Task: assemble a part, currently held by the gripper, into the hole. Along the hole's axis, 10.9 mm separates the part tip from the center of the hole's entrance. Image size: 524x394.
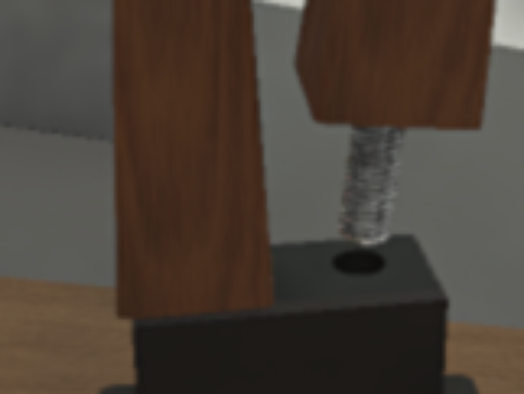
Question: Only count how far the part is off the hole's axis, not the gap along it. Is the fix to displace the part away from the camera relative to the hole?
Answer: Yes

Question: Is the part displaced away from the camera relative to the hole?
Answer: No

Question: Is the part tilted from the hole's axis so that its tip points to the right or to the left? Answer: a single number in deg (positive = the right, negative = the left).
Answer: -6

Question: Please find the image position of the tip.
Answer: [363, 231]

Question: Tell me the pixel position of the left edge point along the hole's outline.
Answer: [331, 262]

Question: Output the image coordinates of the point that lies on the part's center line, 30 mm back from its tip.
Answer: [390, 44]

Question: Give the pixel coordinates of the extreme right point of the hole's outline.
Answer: [386, 262]

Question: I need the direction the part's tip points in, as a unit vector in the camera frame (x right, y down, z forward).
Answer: [-0.13, 0.92, 0.38]

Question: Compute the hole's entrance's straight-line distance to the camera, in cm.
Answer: 16.9 cm

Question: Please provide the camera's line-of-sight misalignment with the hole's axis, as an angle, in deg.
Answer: 62 degrees

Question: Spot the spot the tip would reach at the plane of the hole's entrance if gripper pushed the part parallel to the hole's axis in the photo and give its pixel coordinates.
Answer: [362, 295]

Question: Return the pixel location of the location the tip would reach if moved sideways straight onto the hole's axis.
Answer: [360, 202]
